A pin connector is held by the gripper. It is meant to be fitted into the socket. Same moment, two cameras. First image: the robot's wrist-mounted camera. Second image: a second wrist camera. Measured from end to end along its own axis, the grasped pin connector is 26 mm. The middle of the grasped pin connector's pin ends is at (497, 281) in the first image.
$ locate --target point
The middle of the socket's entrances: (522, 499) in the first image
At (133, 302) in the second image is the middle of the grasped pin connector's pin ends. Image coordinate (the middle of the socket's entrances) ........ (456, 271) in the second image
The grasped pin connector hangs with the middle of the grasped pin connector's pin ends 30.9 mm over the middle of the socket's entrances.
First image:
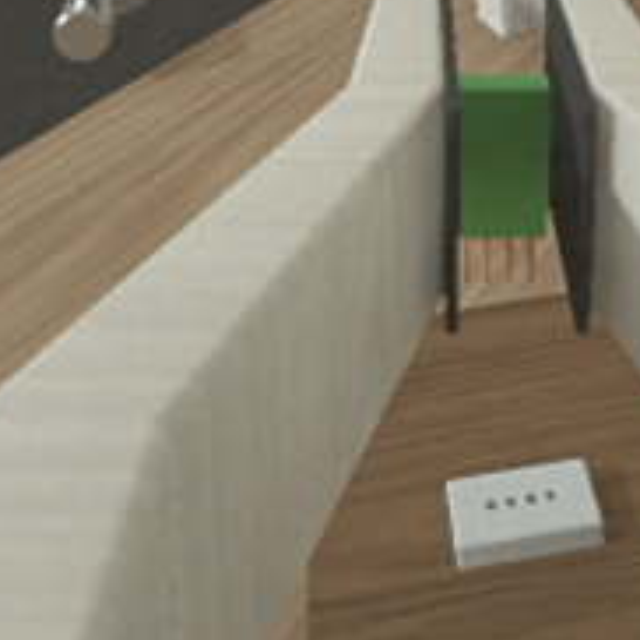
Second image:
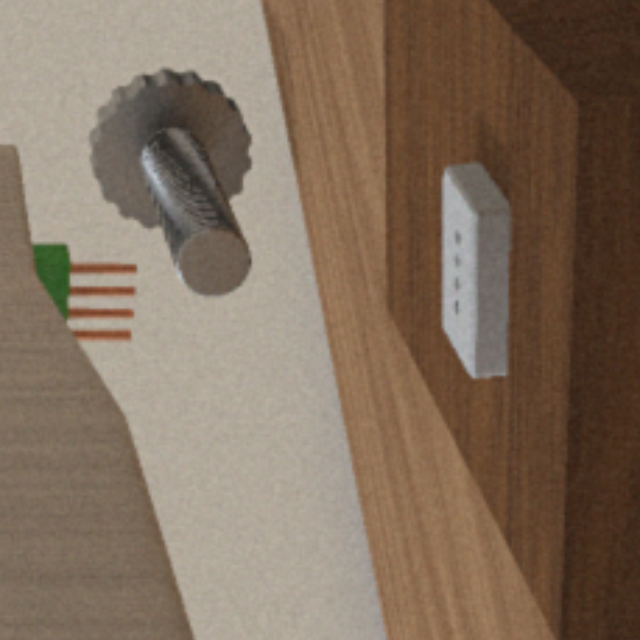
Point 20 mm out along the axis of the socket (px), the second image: (247, 292)
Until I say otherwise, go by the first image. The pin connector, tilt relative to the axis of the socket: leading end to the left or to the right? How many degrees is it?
Left, 7 degrees
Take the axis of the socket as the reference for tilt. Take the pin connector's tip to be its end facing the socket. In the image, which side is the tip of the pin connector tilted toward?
Left
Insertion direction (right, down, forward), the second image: [0.99, -0.10, -0.05]
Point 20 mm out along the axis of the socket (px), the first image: (506, 361)
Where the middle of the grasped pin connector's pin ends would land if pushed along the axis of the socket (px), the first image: (521, 498)
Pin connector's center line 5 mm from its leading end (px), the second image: (81, 302)
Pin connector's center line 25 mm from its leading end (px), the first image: (500, 85)
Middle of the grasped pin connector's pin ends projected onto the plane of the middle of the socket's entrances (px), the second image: (456, 270)
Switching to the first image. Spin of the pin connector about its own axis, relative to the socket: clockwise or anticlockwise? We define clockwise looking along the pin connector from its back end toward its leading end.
Clockwise
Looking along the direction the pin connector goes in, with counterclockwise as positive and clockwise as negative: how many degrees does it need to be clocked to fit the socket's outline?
5°
